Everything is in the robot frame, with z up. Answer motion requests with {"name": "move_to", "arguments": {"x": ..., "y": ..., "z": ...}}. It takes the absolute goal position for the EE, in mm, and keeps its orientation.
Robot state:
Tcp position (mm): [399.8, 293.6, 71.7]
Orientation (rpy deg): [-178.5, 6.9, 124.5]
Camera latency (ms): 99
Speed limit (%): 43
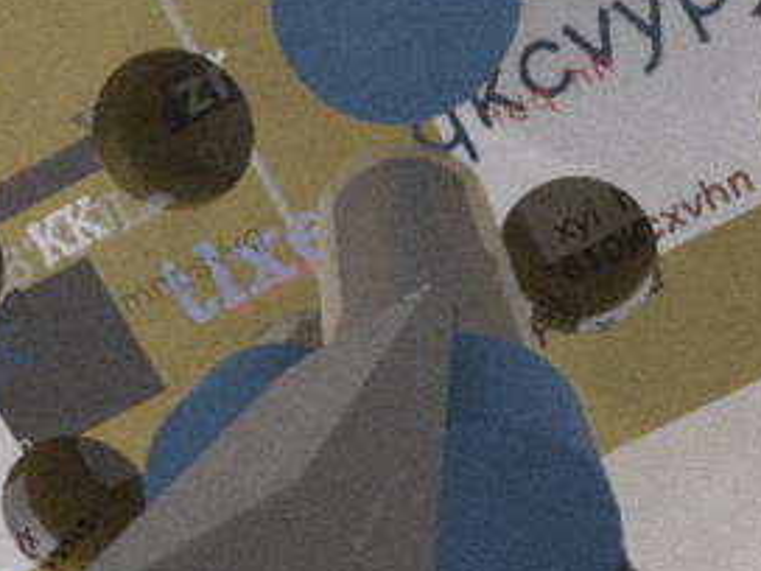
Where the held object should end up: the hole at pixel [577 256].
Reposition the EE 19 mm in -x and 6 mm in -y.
{"name": "move_to", "arguments": {"x": 380.8, "y": 287.6, "z": 71.7}}
